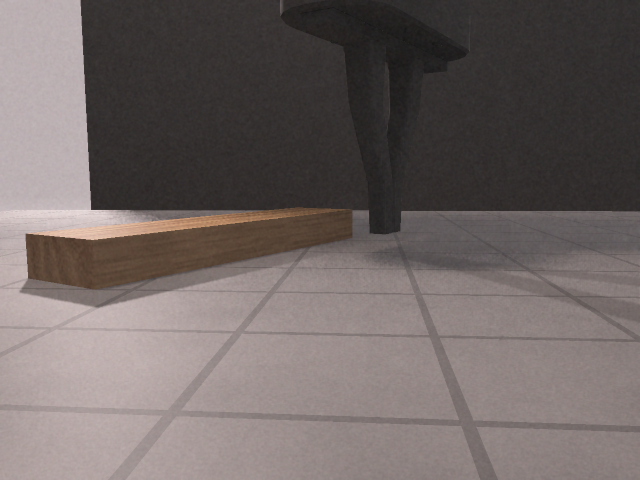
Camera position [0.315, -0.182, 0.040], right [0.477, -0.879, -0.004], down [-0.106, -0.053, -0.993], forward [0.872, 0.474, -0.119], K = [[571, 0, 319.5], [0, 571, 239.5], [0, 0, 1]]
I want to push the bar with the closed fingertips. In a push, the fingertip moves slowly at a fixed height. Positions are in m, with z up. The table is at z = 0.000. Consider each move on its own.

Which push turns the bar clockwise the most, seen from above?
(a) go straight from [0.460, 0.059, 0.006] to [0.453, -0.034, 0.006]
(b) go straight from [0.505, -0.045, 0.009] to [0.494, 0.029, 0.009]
(b)
